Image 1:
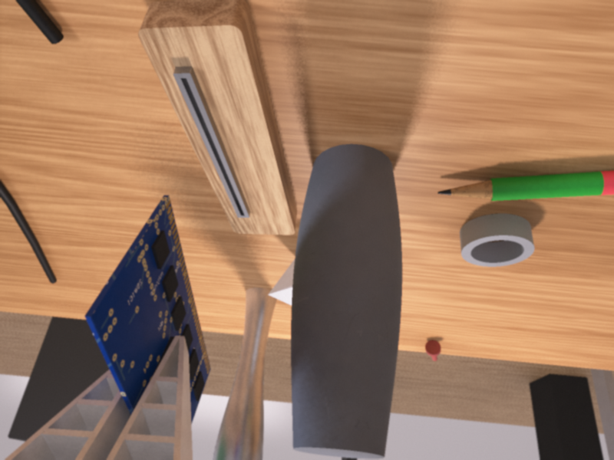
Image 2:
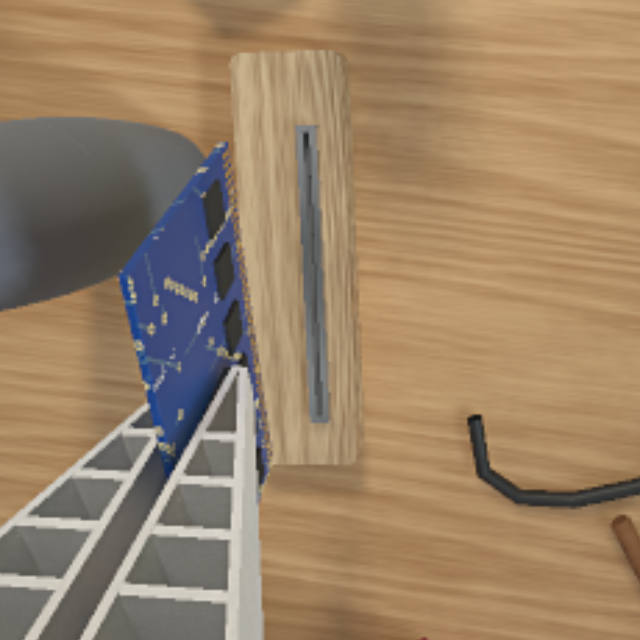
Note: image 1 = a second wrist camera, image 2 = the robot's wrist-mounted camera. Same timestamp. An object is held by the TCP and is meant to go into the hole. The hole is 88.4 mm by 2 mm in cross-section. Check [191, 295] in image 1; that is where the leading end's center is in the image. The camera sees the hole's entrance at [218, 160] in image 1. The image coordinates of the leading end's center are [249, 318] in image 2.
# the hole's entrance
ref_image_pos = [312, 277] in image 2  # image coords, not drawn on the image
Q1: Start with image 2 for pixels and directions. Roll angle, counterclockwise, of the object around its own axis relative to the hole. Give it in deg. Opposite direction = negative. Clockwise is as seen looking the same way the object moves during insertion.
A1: -3

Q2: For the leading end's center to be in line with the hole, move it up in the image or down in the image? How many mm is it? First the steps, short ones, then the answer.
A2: Leading end at [249, 318], hole at [312, 277]
Gap along the axis ≈ 59.3 mm
Pushed straight in, it lands at [312, 267]
Its miss has a component of 10.1 px up in the image
Scale that way ≈ 3.21 px/mm
Offset = 10.1 / 3.21 = 3.1 mm
=> down, 3.1 mm

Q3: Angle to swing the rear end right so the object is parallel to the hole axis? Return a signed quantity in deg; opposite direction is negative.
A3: -1

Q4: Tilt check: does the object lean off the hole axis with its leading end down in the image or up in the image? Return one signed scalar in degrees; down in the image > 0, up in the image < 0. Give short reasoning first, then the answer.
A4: Leading end at [249, 318]
10 mm back along its center line: [237, 346]
If it were straight, that would be at [234, 330]
The difference has a component of 16.8 px down in the image
At about 4.52 px/mm, that's 16.8 / 4.52 = 3.7 mm
Its rear end leans asin(3.7 / 10) = 22° that way, so its leading end points up in the image
=> -22

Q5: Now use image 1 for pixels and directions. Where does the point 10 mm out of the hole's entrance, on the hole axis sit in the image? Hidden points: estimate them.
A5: [214, 179]

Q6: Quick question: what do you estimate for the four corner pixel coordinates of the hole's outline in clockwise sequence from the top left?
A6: [182, 82], [187, 82], [243, 213], [240, 213]

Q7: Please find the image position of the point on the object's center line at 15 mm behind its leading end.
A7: [177, 327]

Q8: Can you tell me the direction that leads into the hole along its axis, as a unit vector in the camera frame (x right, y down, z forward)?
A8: [0.09, -0.87, 0.49]

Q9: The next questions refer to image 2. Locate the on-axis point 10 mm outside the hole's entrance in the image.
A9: [304, 284]

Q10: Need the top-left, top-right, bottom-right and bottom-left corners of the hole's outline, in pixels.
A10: [302, 138], [309, 138], [322, 410], [315, 410]

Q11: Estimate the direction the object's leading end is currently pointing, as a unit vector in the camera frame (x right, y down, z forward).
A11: [0.04, -0.46, 0.88]

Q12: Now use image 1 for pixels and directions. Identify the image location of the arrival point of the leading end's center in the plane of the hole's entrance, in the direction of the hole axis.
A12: [220, 164]

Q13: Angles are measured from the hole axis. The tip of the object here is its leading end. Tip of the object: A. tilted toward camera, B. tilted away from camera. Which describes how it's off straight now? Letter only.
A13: B

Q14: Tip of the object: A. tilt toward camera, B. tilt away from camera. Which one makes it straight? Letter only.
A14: A
